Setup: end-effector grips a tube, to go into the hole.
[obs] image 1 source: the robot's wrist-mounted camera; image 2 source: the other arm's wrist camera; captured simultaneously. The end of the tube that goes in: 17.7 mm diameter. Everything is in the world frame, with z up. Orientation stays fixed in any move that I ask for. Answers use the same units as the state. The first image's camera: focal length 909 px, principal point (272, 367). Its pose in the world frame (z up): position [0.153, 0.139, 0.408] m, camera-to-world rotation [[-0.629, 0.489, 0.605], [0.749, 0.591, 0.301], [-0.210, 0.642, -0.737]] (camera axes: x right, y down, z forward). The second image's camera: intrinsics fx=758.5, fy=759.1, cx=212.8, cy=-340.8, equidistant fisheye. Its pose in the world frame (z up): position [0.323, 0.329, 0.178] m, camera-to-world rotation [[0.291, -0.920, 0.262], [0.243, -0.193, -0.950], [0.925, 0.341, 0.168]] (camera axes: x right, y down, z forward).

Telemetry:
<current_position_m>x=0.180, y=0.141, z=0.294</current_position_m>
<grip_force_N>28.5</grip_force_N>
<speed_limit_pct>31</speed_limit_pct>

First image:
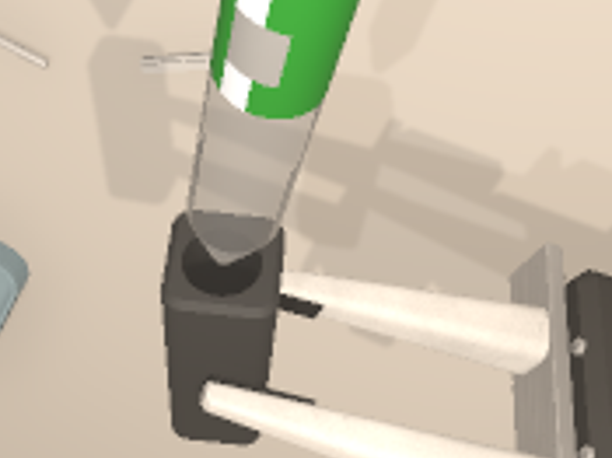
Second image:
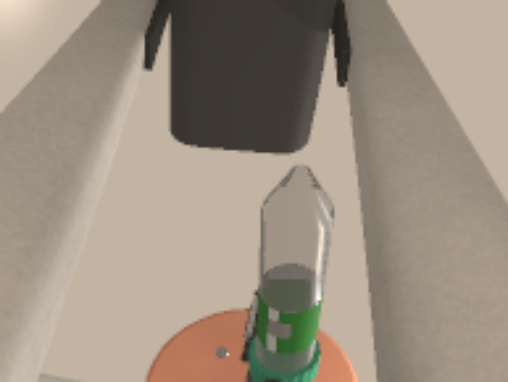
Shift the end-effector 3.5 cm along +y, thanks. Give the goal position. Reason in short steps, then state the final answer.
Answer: Now at x=0.180, y=0.141, z=0.294
Move by x=0.000, y=0.035, z=0.000
x: 0.180 + 0.000 = 0.180
y: 0.141 + 0.035 = 0.176
z: 0.294 + 0.000 = 0.294
Answer: x=0.180, y=0.176, z=0.294
